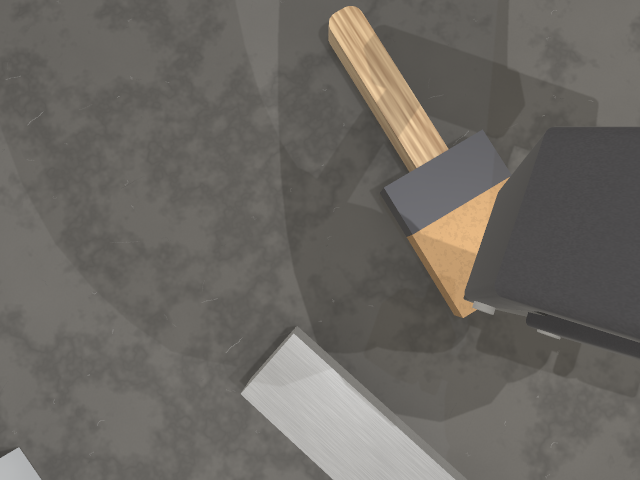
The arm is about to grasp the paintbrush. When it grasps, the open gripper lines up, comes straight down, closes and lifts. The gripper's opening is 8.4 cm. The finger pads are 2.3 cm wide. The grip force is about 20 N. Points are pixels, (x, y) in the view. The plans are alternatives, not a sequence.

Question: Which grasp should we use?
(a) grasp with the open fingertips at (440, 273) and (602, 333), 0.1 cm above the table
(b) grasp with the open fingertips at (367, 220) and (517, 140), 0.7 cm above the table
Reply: (b)

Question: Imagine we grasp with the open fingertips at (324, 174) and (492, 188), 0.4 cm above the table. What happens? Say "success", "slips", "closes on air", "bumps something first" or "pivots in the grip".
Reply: bumps something first

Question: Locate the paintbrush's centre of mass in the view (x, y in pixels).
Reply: (438, 176)
